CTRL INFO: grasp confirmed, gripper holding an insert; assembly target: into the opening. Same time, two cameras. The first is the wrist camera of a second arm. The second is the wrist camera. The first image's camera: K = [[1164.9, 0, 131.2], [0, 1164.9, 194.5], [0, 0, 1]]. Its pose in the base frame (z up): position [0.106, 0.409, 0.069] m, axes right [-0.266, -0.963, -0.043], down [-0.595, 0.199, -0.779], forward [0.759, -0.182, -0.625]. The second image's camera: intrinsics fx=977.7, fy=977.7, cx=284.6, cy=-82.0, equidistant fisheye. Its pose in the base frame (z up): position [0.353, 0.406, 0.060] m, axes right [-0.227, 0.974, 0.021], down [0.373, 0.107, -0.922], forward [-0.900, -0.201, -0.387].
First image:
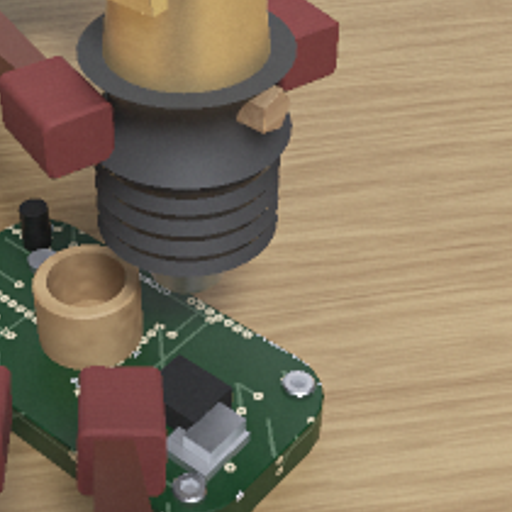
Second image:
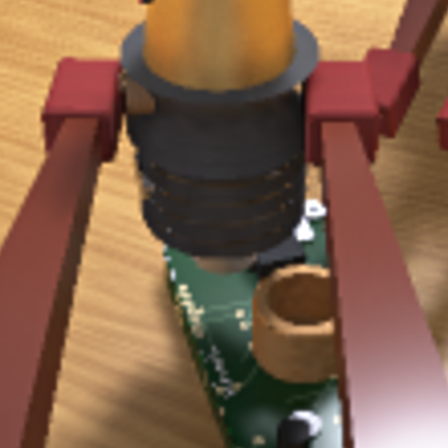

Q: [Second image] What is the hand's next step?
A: Shift the insert 13 mm right and 9 mm closer to the camera. Then slide it straight in.
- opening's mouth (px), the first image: (86, 279)
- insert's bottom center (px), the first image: (187, 269)
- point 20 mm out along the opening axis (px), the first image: (77, 179)
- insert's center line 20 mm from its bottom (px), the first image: (186, 167)
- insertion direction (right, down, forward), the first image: [0.04, 0.78, 0.63]
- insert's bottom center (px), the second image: (224, 252)
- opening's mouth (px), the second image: (305, 298)
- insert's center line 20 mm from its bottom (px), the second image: (222, 159)
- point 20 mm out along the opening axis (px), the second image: (309, 206)
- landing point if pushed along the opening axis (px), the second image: (225, 262)
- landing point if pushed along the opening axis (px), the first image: (187, 280)
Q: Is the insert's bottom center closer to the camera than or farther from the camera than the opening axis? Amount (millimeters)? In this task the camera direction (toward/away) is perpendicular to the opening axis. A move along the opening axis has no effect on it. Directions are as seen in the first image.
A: 2 mm closer
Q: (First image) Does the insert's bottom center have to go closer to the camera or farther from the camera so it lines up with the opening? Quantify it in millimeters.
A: 2 mm farther
